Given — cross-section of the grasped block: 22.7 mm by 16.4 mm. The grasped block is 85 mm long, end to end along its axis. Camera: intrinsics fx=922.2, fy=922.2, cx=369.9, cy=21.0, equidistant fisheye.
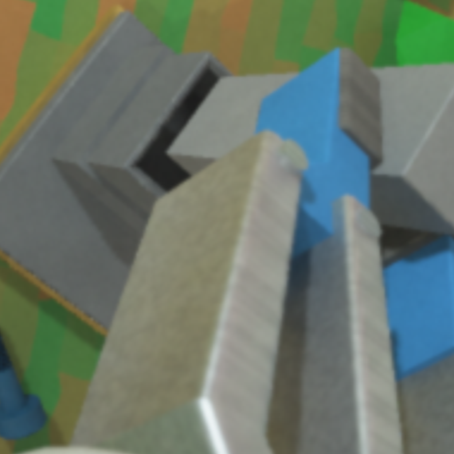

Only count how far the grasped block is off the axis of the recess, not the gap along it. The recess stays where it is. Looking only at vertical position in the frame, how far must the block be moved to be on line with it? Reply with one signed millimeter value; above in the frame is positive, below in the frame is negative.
-3 mm
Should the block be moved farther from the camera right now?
No
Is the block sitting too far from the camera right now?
Yes
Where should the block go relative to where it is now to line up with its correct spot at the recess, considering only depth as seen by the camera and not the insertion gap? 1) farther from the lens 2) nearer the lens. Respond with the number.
2
